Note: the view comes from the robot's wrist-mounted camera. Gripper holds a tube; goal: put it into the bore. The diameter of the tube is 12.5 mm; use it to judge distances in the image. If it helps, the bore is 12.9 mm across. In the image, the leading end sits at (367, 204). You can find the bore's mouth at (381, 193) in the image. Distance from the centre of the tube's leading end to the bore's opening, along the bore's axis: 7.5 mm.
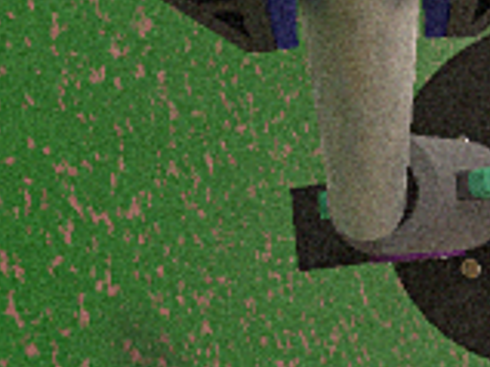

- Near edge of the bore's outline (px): (415, 194)
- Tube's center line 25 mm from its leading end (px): (365, 164)
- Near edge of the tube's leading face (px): (404, 208)
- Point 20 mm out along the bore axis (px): (331, 192)
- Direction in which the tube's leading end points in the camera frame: [0.11, 0.06, 0.99]
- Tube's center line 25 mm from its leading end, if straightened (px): (300, 203)
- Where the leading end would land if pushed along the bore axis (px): (385, 204)

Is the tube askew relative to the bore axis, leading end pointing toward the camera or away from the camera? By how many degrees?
23° away

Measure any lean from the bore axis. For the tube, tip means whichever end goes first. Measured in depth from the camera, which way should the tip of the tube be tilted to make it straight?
Toward the camera

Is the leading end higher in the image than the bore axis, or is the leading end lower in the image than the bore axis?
Lower

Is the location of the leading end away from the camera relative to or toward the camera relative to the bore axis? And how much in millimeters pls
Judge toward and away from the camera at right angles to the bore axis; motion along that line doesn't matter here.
0.8 mm toward

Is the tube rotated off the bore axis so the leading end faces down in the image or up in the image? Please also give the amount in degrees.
14° down

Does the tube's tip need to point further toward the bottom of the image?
No
